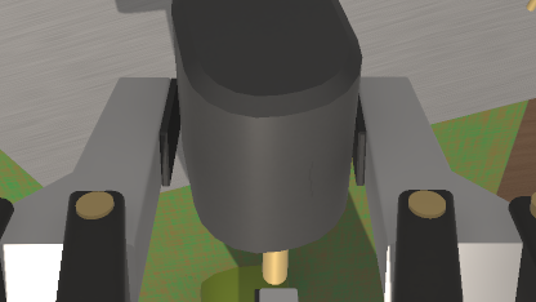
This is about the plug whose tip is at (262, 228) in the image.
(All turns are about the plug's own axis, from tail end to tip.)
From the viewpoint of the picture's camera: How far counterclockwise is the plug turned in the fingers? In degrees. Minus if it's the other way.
14
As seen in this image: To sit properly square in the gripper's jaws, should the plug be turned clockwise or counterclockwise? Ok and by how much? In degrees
14° clockwise
